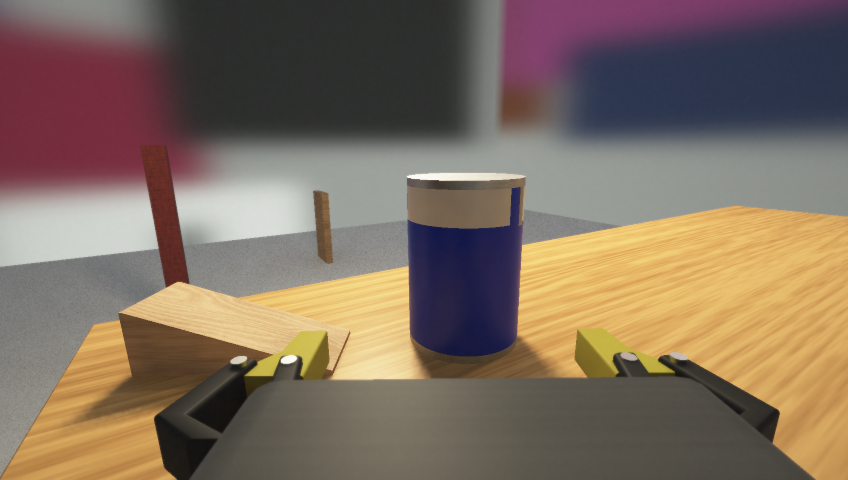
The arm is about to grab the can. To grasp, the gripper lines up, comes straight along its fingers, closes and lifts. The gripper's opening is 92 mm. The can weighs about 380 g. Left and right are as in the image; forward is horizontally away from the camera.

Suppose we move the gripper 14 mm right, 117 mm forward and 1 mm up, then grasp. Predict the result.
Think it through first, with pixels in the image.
Open fingertips: [392, 256] and [528, 255]
Their height above the table: 56 mm
Way in: clear.
The fingers overlap it by 41 mm from their tips.
Width at the pads: 73 mm
Once gripped, the pads press on it head-on.
Weight: about 380 g
Center of mass: [463, 259]
The pads can hold that.
Answer: It's held firmly, and lifts cleanly.
